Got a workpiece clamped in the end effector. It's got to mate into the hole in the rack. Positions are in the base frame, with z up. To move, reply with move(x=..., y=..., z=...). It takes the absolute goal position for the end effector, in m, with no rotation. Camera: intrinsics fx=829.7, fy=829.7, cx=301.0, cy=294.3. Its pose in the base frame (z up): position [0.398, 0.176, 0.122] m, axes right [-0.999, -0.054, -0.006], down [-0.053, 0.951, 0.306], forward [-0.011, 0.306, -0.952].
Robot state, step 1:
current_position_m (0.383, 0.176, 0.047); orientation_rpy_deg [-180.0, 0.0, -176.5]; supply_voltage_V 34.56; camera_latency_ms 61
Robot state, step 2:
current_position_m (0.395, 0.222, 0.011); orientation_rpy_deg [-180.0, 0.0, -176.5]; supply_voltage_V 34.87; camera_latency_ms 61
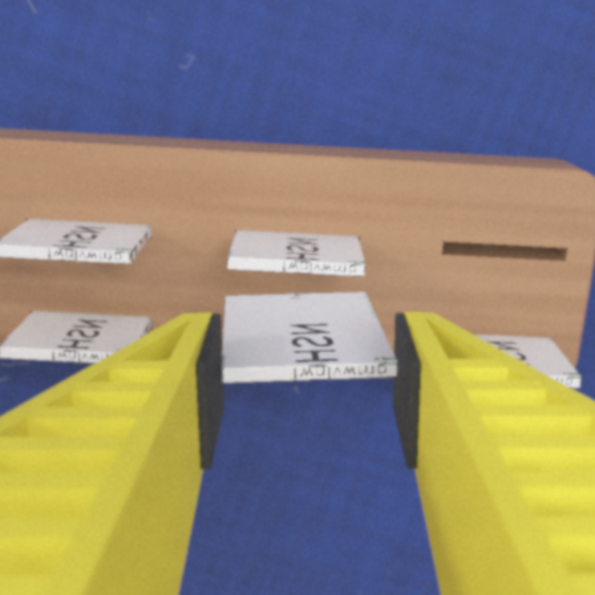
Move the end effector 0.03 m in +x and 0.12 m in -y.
move(x=0.425, y=0.102, z=0.011)
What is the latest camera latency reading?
61 ms
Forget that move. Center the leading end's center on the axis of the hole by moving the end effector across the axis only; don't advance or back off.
move(x=0.354, y=0.217, z=0.011)
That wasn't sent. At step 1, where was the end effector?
(0.383, 0.176, 0.047)
